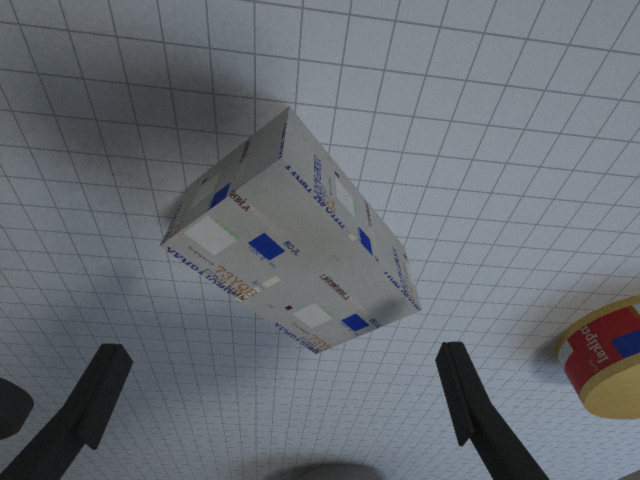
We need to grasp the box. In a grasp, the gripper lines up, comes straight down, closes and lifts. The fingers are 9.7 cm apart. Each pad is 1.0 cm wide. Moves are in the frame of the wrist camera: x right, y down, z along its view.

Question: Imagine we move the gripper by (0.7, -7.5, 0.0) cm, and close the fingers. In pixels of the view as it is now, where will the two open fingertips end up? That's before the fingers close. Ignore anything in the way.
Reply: (148, 113) and (459, 113)

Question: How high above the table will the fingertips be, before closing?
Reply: 1.8 cm

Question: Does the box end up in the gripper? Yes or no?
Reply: No

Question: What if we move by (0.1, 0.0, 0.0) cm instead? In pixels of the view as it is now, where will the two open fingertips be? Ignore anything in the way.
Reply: (129, 352) and (439, 350)

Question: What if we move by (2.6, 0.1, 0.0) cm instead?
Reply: (213, 354) and (522, 352)
